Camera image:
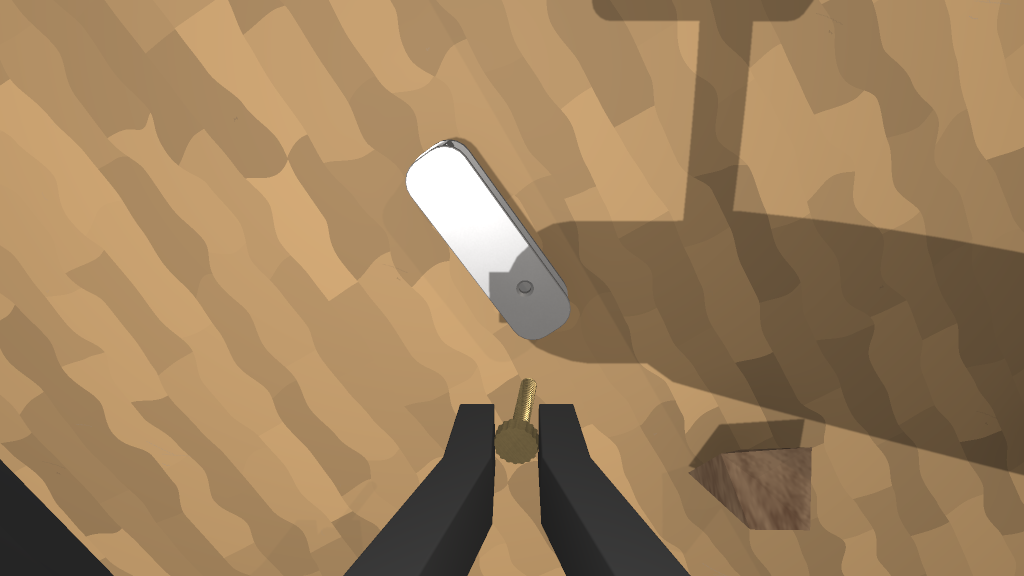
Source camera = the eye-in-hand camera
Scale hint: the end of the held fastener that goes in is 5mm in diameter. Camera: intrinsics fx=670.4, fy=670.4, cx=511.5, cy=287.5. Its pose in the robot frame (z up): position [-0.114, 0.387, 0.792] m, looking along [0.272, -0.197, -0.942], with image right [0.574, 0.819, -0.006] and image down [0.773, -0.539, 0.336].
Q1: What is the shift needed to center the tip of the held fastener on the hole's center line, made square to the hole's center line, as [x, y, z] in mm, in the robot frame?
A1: [0.8, -0.6, 0.0]
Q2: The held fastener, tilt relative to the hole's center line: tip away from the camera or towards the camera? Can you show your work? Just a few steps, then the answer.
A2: If it were straight, the held fastener would be seen about 28° from end-on
It's seen about 34° from end-on
Its tail end leans 34 - 28 = 6° away from the camera, so its tip points towards the camera
So: towards
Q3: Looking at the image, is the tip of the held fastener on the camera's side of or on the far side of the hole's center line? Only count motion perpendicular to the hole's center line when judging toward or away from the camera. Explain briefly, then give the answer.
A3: Tip at [528, 384], hole at [525, 288]
Gap along the axis ≈ 88.8 mm
Pushed straight in, it lands at [525, 286]
Its miss has a component of 2.2 px towards the camera
Scale that way ≈ 2.2 px/mm
Offset = 2.2 / 2.2 = 1.0 mm
So: camera's side
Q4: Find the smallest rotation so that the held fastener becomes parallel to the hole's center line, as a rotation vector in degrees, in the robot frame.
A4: [-10, 0, 0]
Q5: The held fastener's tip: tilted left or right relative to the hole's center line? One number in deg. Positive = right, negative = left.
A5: 8
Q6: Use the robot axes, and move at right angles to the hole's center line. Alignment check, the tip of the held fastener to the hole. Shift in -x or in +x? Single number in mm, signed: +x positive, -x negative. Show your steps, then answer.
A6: Move right ≈ -0.1 mm, along [0.54, 0.84, 0.00]
Move away from the camera ≈ 1.0 mm, along [0.84, -0.54, 0.00]
x: -0.1 × 0.54 + 1.0 × 0.84 = 0.8 mm
So: 0.8
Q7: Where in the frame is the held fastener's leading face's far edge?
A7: [529, 390]
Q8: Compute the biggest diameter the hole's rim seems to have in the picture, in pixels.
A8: 12 px
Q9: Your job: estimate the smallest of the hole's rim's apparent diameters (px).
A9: 12 px
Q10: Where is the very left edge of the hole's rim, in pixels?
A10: [518, 288]
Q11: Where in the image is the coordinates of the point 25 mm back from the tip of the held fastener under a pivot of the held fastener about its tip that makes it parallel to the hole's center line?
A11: [530, 428]
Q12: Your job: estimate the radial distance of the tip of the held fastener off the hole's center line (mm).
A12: 1.0 mm
